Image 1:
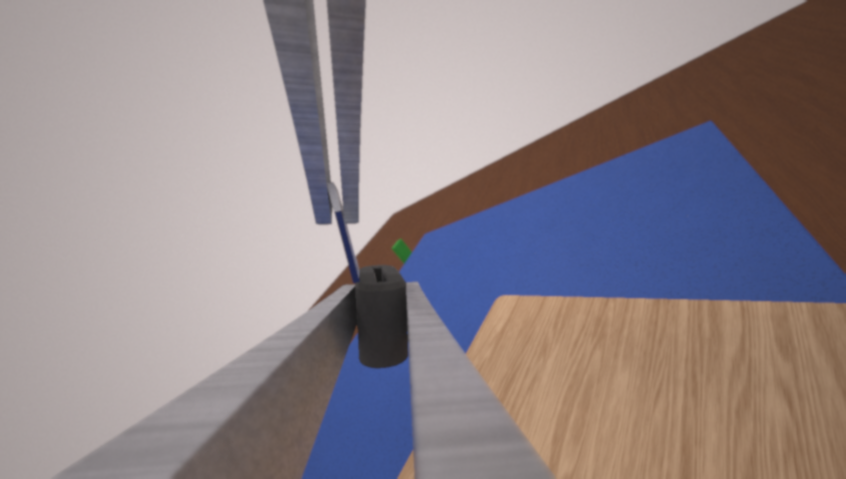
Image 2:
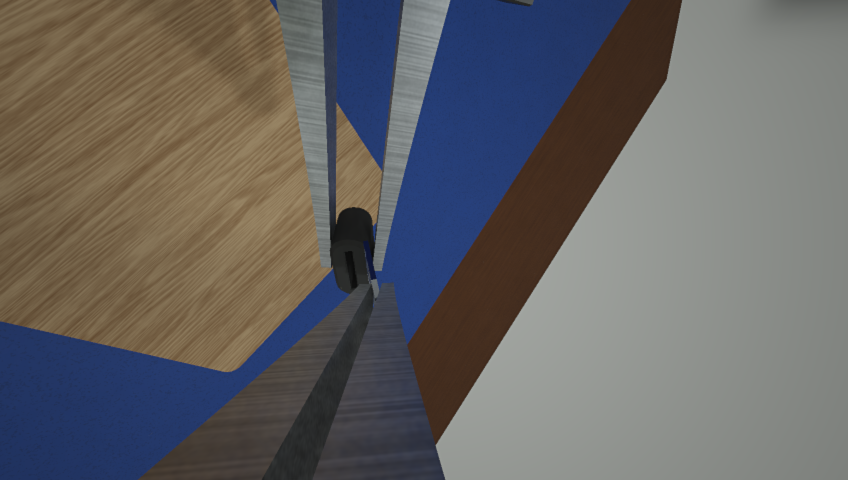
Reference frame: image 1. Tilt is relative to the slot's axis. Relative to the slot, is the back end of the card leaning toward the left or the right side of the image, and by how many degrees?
Toward the left side, 12 degrees
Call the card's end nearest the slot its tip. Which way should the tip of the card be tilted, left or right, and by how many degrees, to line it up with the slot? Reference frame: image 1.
Left, 12 degrees
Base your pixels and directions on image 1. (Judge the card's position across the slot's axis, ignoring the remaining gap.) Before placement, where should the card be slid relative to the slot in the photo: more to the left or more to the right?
It should be slid more to the right.
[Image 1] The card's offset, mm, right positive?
-8.5 mm
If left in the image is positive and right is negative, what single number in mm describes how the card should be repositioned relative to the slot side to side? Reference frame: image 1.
-8.5 mm
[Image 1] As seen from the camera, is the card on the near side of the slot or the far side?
near
